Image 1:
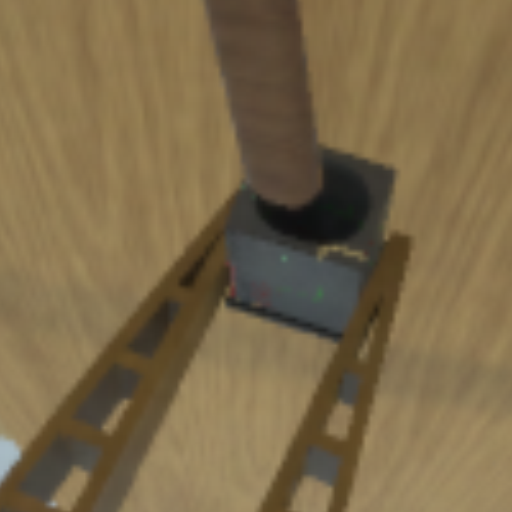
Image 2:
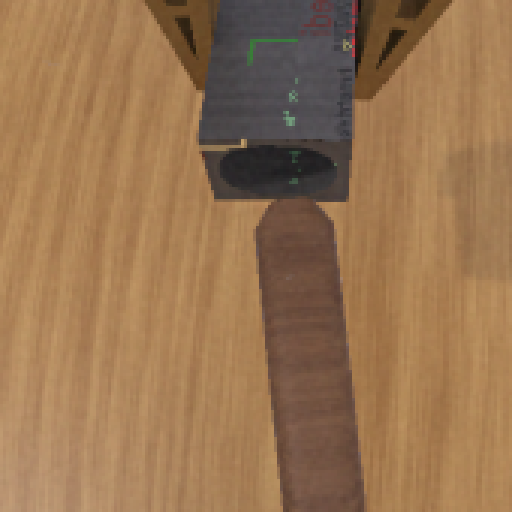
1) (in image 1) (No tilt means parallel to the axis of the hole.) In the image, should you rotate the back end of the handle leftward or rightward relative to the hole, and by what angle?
Rightward, 6°
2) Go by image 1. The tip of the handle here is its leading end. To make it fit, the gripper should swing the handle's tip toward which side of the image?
Left
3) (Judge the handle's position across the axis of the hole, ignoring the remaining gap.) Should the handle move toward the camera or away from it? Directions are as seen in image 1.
away
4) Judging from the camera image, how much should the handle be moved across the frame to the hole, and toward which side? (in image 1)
4.1 mm toward the right
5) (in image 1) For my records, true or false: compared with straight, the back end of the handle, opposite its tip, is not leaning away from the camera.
False
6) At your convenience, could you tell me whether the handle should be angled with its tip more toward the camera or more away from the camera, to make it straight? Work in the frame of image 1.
Away
